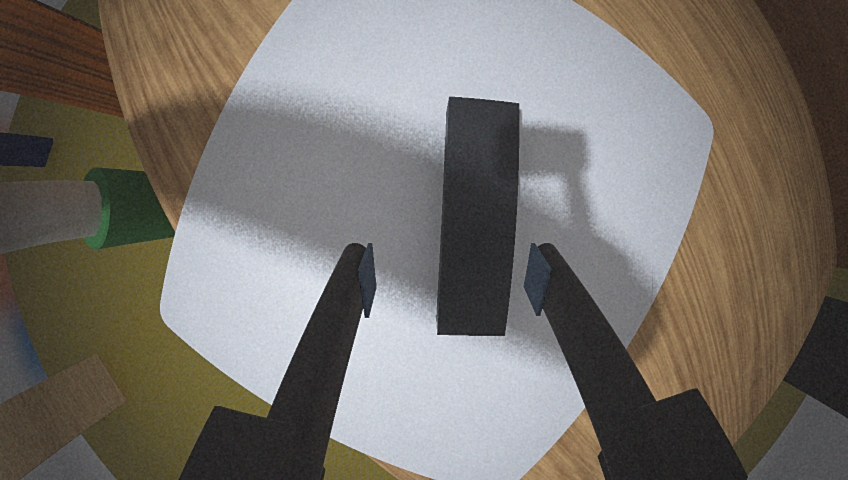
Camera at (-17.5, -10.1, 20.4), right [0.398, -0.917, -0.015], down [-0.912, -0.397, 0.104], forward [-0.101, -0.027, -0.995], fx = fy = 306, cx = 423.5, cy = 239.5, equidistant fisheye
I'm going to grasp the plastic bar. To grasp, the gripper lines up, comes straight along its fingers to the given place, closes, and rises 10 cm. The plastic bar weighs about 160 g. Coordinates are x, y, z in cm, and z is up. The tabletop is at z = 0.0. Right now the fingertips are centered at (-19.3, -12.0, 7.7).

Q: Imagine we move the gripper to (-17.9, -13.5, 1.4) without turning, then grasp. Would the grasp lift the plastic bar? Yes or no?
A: Yes
